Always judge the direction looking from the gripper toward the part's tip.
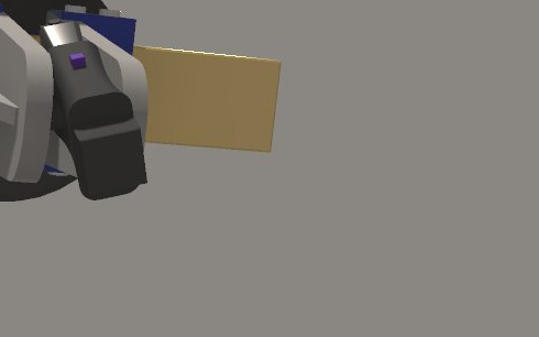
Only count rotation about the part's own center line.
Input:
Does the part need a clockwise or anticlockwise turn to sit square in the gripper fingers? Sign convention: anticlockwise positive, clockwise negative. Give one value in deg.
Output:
17
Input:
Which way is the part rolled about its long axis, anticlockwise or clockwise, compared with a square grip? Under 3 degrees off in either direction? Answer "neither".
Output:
clockwise
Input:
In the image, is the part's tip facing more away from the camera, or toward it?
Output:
toward
